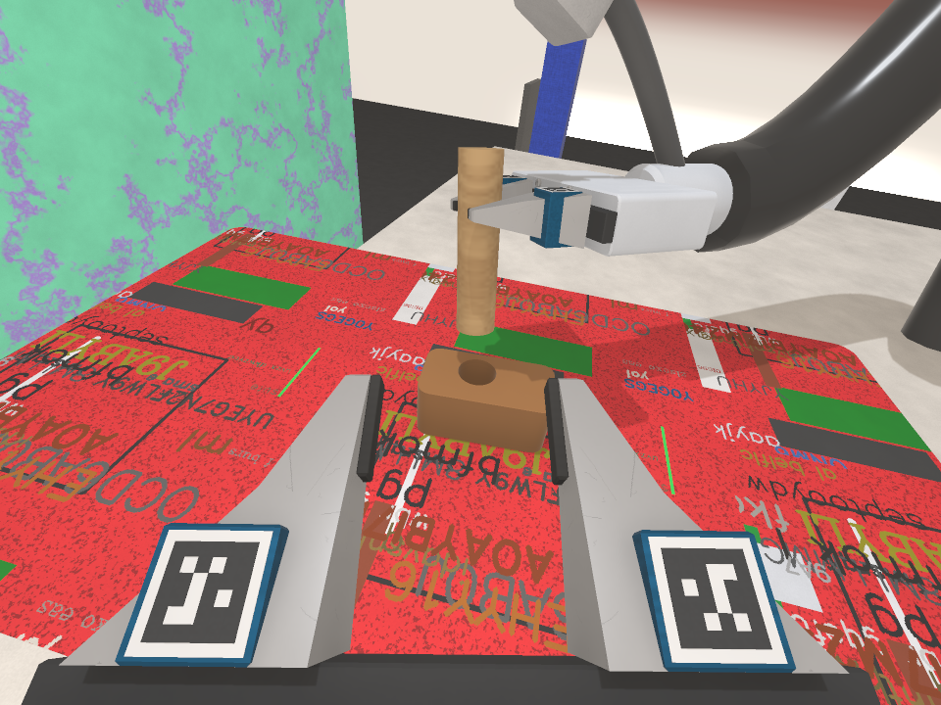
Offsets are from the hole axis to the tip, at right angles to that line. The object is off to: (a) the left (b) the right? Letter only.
a
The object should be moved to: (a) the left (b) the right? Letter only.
b
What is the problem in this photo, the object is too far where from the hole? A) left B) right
A
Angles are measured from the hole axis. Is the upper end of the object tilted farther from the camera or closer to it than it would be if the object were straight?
farther
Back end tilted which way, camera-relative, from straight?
Away from the camera.
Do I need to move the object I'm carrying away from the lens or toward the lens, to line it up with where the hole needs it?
I need to move it toward the lens.
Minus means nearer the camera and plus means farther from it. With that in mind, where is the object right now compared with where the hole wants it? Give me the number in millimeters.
+14 mm
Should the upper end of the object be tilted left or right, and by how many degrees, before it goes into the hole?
Right, 5 degrees
